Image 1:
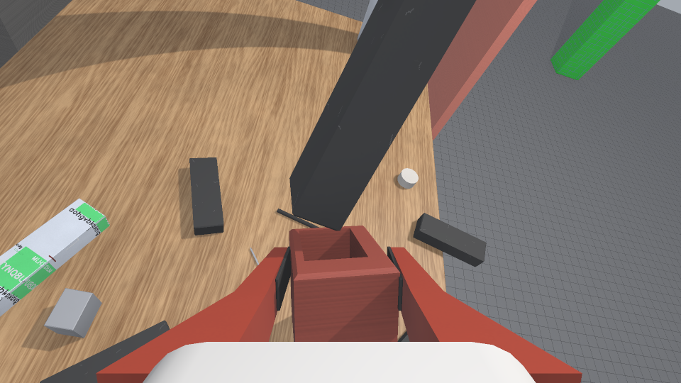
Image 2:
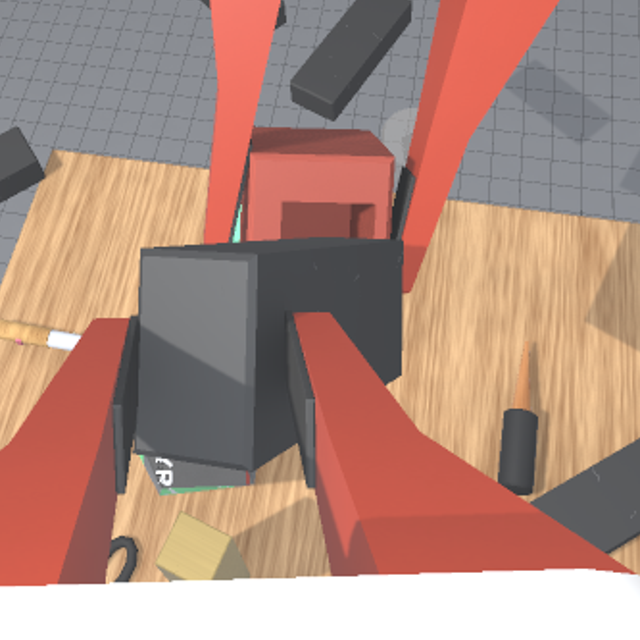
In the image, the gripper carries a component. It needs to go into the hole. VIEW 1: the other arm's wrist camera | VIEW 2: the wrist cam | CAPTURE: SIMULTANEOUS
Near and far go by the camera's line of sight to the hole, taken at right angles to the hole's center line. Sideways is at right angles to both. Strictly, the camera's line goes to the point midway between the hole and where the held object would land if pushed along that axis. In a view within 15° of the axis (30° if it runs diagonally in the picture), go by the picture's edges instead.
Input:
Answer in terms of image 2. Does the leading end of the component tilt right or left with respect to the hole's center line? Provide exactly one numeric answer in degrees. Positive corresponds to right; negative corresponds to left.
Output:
+17
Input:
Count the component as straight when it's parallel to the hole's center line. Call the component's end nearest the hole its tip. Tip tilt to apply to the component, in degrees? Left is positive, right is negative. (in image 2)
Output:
+17°
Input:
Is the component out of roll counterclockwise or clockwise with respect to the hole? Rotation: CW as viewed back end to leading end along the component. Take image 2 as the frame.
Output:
counterclockwise
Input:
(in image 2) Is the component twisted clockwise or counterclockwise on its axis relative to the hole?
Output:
counterclockwise
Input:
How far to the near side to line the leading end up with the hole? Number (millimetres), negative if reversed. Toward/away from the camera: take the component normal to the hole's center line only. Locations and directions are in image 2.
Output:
+6.2
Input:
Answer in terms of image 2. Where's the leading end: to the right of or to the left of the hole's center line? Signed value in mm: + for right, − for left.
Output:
+5.6
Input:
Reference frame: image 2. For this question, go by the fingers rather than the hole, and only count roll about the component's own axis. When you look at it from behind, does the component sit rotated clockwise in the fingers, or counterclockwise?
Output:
clockwise
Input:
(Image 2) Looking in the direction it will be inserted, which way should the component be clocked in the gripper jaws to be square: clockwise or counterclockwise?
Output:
Counterclockwise
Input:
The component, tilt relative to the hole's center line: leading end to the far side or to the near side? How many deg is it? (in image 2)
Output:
far side, 24°
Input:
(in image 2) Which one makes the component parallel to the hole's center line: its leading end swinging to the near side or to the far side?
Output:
near side
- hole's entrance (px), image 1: [330, 242]
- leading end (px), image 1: [311, 204]
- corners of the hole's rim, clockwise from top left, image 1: [298, 230], [349, 227], [368, 256], [304, 261]
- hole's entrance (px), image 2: [325, 269]
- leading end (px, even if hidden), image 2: [362, 303]
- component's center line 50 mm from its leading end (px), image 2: [299, 323]
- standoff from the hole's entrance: 17.0 mm
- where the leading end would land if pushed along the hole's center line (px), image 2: [352, 281]
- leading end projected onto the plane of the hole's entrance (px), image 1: [312, 240]
